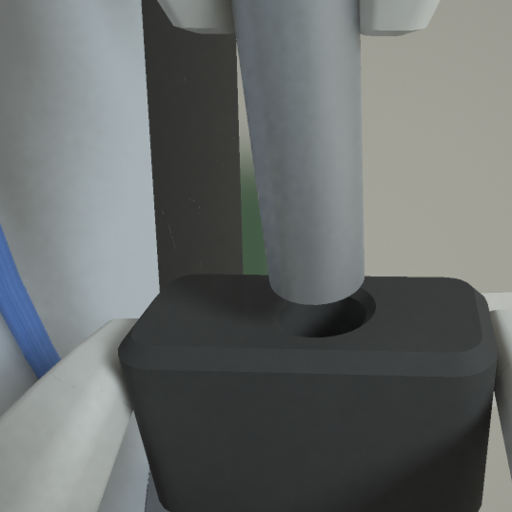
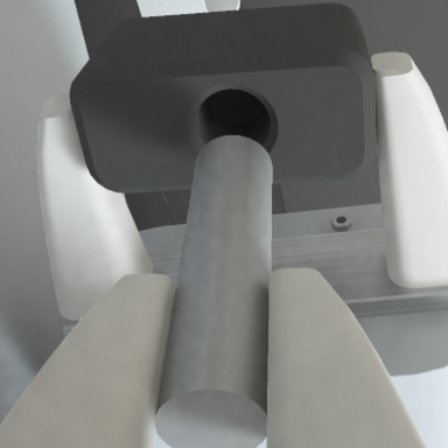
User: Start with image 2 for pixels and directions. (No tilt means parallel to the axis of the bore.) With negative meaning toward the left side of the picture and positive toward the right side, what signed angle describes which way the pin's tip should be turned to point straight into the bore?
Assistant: +3°
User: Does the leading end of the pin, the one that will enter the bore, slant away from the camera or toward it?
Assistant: toward
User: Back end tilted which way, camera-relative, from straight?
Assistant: Away from the camera.
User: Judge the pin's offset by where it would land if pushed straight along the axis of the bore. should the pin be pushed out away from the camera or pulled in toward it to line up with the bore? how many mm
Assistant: pulled in toward the camera, 4 mm
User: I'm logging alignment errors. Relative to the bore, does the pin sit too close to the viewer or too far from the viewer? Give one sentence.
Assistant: It sits too far from the viewer.
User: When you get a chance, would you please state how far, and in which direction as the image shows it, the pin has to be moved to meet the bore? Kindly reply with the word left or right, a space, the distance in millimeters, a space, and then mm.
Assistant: left 1 mm
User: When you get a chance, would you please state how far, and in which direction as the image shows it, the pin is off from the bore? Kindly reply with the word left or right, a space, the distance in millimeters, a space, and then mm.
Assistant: right 1 mm
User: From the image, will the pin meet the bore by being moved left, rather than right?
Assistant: Yes
